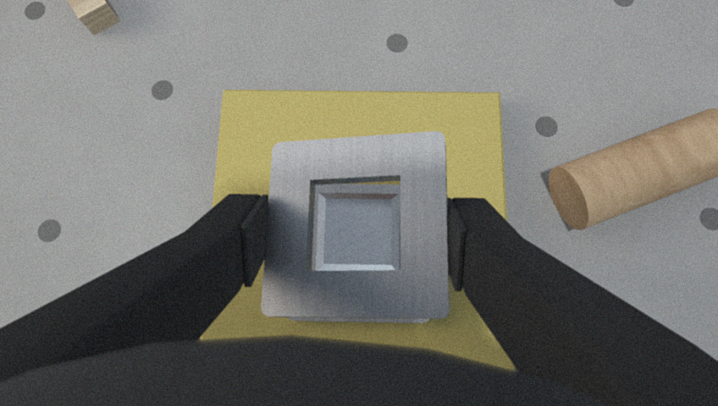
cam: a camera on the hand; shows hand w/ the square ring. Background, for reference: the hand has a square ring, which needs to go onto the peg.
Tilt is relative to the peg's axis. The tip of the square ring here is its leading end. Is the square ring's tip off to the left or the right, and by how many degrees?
The right, 12°
